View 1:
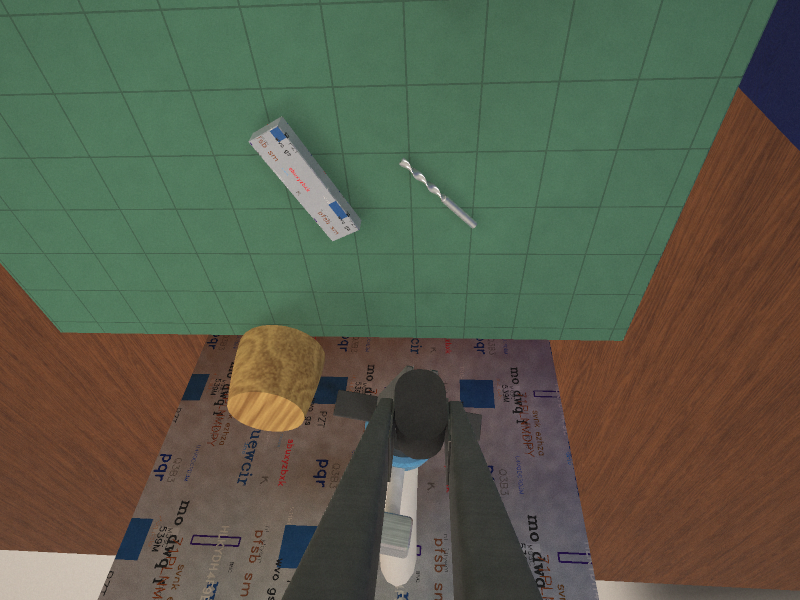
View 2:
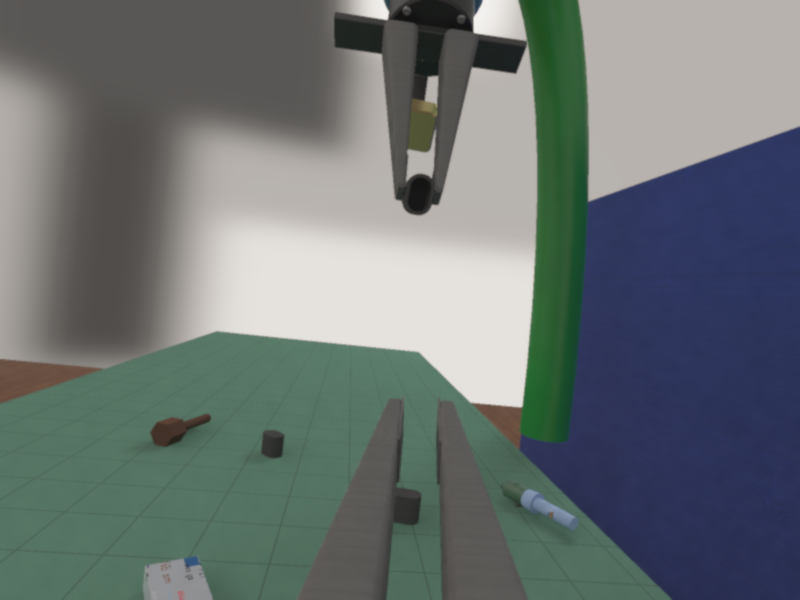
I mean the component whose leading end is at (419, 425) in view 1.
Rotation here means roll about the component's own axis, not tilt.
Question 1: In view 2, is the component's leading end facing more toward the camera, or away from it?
toward

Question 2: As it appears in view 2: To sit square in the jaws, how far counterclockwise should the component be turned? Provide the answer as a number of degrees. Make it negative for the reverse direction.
4

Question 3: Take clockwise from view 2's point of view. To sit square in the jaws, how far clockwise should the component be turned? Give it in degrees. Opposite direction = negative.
-4
